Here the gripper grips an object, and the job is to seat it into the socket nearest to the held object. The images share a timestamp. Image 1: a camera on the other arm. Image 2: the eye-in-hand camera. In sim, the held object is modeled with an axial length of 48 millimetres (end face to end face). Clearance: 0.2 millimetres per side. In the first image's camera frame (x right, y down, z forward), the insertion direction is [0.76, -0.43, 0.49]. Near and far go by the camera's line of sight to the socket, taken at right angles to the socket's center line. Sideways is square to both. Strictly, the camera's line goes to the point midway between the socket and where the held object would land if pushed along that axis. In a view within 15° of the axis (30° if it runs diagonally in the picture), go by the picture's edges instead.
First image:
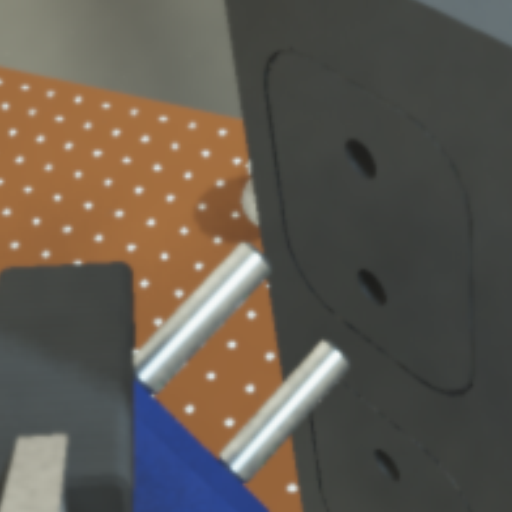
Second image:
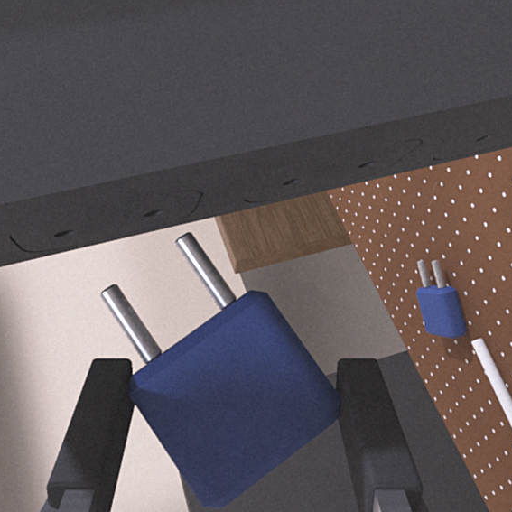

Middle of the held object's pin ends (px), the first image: (301,304)
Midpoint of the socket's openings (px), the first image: (366,226)
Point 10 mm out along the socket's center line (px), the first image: (297,273)
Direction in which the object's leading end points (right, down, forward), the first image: [0.68, -0.69, 0.25]
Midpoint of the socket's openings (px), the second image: (110,223)
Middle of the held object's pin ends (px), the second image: (144,262)
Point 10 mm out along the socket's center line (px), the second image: (121,268)
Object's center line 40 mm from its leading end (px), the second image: (254,422)
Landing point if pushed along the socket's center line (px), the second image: (134,218)
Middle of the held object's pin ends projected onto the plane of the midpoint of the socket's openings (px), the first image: (367,258)
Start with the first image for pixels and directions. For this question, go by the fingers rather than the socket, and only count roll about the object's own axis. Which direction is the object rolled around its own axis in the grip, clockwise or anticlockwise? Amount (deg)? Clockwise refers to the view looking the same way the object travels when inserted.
Clockwise, 3°
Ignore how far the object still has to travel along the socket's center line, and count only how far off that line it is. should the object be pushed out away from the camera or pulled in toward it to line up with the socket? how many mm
pulled in toward the camera, 4 mm
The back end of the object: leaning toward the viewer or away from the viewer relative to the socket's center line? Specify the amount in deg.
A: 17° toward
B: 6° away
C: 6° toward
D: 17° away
D
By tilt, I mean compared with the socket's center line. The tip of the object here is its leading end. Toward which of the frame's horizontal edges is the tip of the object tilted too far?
Toward the top edge
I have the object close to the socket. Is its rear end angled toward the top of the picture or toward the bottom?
Bottom
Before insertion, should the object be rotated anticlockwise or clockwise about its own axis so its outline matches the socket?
Clockwise
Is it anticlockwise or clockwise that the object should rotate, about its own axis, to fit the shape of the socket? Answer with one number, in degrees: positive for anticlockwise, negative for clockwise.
-9
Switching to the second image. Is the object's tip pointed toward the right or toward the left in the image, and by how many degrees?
Toward the left, 21°
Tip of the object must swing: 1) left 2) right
2
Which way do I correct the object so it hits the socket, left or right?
left
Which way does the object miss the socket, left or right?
right
